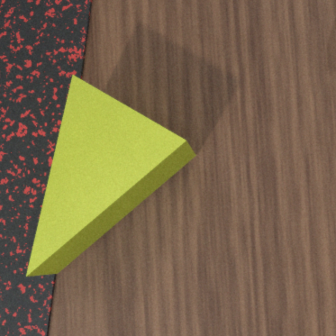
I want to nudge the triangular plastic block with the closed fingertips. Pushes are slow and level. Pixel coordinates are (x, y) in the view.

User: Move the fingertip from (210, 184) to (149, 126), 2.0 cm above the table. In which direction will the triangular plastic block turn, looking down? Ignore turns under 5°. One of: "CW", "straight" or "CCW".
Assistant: CCW
